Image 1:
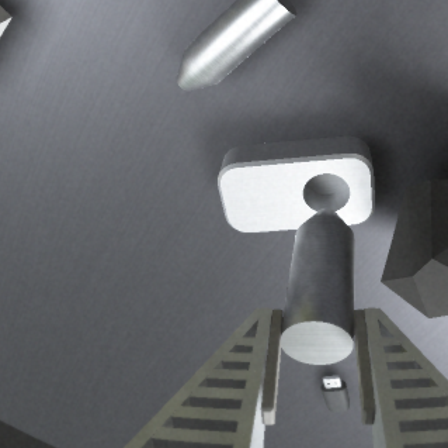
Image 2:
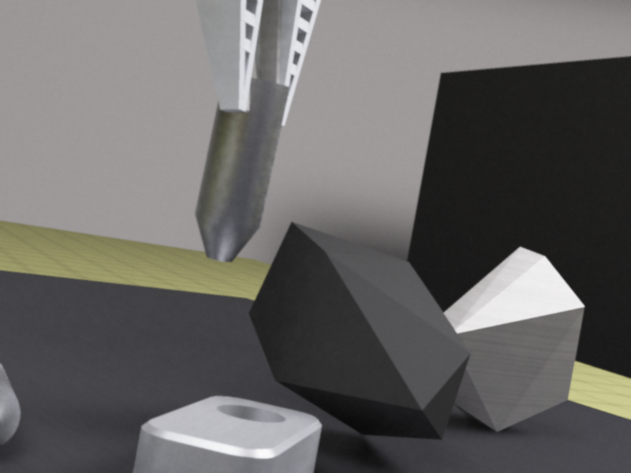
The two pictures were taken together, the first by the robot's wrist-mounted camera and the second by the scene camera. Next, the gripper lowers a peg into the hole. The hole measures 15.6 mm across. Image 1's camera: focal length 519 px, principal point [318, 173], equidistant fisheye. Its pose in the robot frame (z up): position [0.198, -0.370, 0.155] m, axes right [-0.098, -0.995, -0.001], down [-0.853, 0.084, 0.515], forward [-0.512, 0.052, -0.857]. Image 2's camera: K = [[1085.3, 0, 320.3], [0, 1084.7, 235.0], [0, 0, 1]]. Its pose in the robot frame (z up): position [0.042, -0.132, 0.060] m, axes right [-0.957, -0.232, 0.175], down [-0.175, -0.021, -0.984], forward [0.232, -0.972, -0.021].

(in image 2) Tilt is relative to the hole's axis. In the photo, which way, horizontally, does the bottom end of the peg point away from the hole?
Left

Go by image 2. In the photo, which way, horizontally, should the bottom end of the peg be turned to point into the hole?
Right

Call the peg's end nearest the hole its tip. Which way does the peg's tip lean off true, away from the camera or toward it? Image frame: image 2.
Away

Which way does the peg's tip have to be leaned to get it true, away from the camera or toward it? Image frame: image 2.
Toward

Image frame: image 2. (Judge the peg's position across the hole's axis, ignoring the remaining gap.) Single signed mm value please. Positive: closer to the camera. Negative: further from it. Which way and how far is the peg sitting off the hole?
-5

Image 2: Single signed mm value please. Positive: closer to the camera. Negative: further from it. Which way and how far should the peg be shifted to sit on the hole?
5
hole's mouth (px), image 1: [326, 193]
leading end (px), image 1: [326, 217]
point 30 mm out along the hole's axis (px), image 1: [327, 252]
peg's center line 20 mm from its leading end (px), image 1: [322, 271]
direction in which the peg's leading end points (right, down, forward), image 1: [0.06, -0.57, 0.82]
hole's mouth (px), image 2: [251, 413]
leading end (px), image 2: [219, 259]
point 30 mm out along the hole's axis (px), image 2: [274, 280]
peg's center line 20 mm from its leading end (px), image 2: [237, 172]
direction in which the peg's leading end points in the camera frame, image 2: [-0.21, 0.97, 0.10]
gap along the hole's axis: 32 mm
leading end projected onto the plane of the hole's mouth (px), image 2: [194, 399]
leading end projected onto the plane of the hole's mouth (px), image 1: [325, 156]

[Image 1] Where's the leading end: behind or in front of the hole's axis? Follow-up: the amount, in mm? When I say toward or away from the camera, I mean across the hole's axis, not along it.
14 mm in front

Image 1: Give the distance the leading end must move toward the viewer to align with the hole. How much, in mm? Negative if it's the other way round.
-14
